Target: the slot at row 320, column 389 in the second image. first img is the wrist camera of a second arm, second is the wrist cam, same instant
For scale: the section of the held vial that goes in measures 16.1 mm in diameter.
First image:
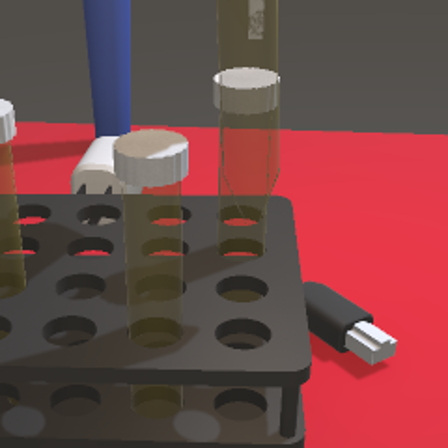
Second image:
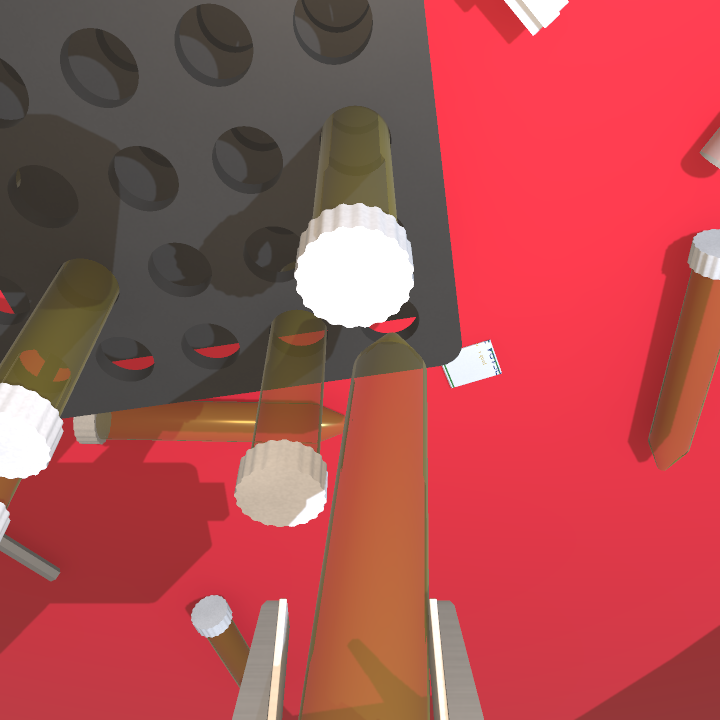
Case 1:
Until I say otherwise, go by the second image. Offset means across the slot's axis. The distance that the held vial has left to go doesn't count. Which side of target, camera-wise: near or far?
Near.

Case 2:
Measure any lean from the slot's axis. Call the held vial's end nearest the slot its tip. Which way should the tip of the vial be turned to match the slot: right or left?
Left

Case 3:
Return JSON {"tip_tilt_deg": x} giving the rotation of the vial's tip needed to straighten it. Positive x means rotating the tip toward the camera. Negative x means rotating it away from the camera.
{"tip_tilt_deg": 7}

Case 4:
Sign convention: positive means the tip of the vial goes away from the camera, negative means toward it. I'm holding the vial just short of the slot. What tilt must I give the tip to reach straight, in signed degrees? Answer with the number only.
-7
